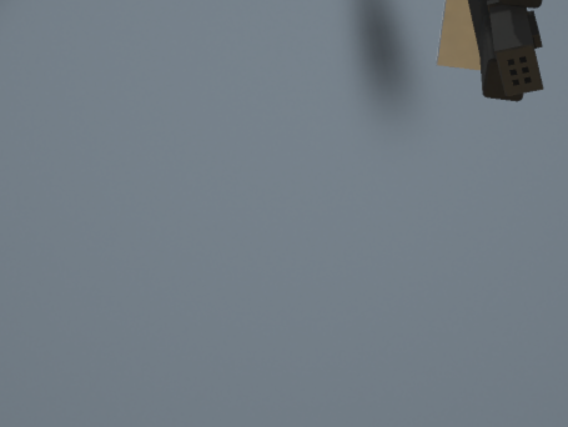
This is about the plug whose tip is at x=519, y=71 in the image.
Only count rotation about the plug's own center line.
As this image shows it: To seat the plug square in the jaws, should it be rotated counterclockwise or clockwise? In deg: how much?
21° clockwise
